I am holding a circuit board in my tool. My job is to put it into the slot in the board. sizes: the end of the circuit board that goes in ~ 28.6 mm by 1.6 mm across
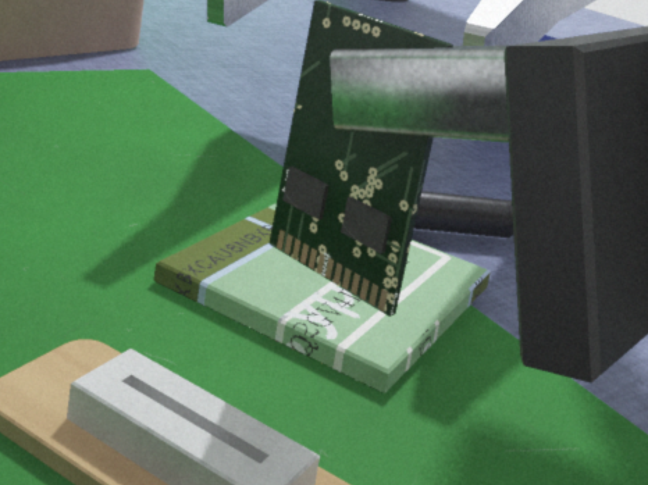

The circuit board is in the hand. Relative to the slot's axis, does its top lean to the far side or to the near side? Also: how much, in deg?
0 degrees
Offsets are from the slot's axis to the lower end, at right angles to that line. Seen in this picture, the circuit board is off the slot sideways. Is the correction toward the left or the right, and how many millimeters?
Toward the left, 19.3 mm
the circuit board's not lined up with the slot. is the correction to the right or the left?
to the left
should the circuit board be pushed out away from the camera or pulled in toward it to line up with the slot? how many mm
pulled in toward the camera, 13.7 mm
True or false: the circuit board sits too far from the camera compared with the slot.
True
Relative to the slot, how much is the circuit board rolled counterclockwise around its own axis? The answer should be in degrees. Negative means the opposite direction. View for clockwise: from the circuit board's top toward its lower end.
-10
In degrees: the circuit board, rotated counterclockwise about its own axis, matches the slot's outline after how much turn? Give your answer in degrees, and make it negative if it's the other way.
10
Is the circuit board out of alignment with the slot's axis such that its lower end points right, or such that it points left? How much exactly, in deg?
left, 2 degrees
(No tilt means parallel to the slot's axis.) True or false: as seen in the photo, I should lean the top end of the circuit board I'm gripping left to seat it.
True
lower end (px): [328, 278]
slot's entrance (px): [192, 416]
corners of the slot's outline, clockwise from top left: [120, 380], [131, 374], [269, 455], [260, 463]
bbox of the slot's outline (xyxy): [120, 374, 269, 463]
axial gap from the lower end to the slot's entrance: 20.5 mm
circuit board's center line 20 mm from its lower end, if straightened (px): [346, 171]
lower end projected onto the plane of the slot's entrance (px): [311, 383]
